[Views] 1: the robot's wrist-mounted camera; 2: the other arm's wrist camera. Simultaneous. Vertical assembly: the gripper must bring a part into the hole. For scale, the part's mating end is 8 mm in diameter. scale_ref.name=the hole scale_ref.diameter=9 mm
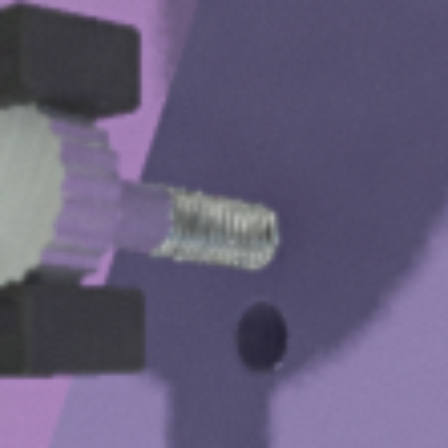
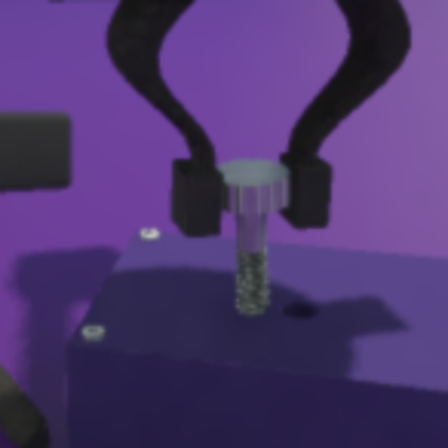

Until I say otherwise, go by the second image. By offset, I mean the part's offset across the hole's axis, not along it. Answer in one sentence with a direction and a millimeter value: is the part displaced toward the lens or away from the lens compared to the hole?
It is displaced 3.8 mm toward the lens.
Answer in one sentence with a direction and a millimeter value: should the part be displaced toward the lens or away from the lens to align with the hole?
It should be displaced 3.8 mm away from the lens.
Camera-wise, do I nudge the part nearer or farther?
farther
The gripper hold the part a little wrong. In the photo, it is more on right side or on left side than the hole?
Left side
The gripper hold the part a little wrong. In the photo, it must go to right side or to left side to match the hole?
Right side
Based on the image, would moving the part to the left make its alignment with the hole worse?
Yes
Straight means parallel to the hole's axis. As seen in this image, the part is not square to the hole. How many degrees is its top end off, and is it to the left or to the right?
3 degrees, to the left
